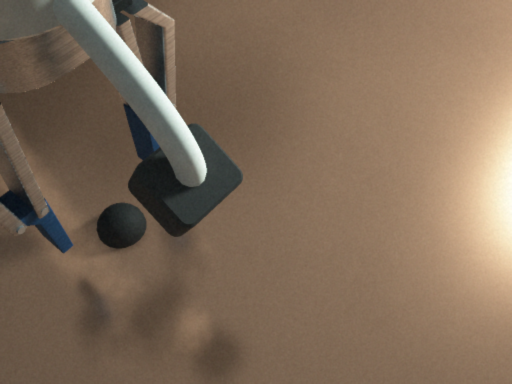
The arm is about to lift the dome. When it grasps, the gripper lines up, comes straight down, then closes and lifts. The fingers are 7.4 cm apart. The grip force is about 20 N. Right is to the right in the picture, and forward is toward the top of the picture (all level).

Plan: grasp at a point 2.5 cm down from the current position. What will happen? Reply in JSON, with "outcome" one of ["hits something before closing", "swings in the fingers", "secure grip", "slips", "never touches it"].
{"outcome": "slips"}
